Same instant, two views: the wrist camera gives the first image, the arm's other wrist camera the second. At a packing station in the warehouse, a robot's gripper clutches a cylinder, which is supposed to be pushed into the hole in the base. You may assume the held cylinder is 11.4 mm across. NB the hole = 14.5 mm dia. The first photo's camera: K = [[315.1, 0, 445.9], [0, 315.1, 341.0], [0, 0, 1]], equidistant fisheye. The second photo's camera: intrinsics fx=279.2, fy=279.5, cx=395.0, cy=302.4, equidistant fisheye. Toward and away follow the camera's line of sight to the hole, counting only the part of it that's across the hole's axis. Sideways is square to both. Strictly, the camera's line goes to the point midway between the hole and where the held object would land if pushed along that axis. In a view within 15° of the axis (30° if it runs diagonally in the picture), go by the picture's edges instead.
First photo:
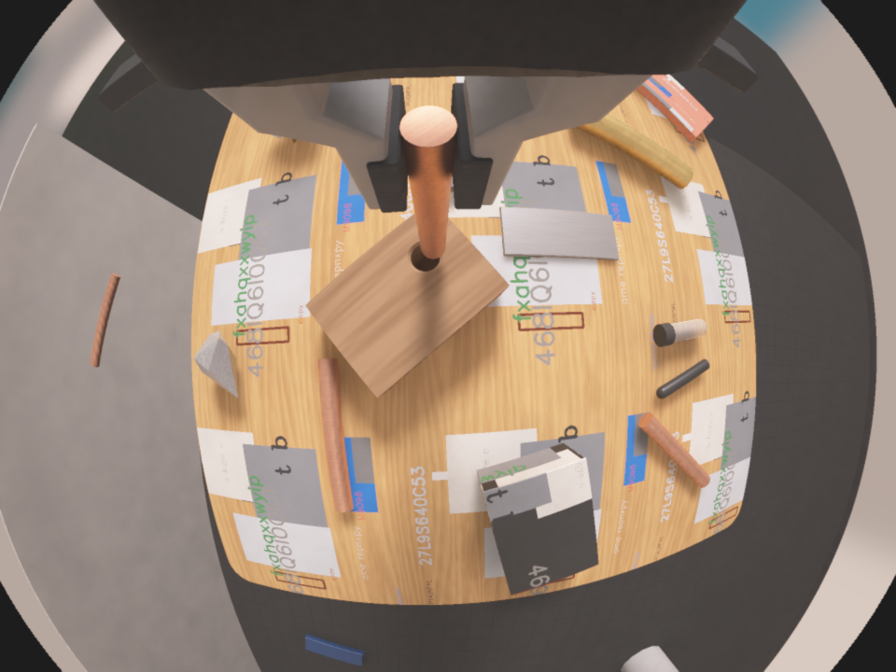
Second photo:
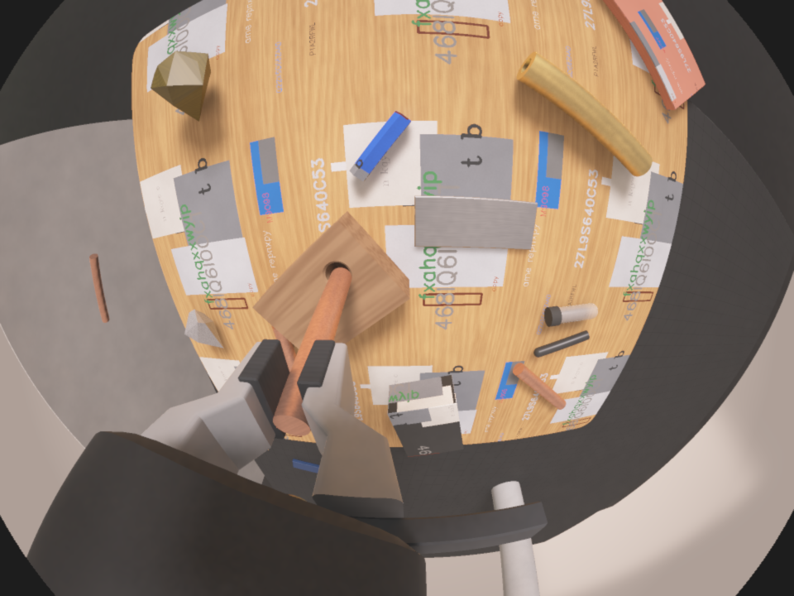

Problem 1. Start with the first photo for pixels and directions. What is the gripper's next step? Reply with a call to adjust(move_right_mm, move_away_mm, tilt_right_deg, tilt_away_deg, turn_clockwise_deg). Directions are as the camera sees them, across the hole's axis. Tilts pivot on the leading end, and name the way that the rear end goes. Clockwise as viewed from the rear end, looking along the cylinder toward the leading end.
adjust(-4.3, -1.7, 0, 3, 0)

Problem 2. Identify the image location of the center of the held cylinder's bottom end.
(433, 247)

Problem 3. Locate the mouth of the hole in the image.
(425, 256)

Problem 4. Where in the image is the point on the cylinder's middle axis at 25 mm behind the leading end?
(432, 228)

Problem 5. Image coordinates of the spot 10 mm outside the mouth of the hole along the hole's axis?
(424, 249)

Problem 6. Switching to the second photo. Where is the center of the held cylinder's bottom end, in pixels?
(341, 277)

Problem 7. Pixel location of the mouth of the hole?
(337, 275)

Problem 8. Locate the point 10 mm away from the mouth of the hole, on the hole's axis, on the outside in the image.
(333, 283)

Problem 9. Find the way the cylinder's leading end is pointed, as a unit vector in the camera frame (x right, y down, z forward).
[0.02, -0.55, 0.83]

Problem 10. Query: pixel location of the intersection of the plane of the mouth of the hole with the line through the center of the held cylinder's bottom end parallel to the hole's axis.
(343, 271)

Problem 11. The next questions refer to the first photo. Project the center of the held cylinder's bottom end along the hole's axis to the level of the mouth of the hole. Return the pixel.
(433, 252)
